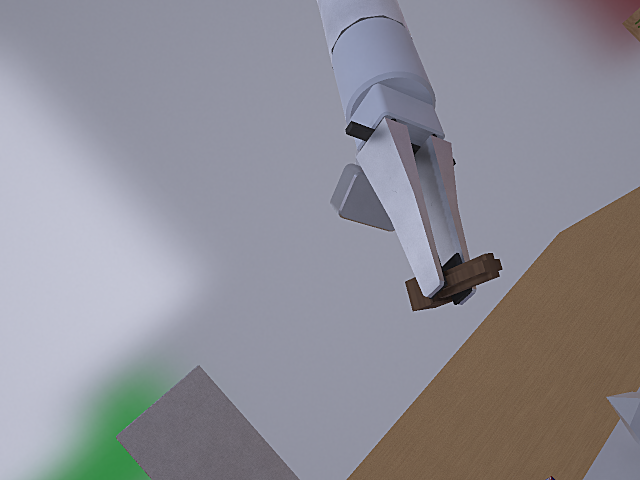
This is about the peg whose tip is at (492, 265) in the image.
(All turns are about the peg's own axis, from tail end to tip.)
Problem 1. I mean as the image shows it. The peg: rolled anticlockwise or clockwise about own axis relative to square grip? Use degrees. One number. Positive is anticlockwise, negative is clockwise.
17
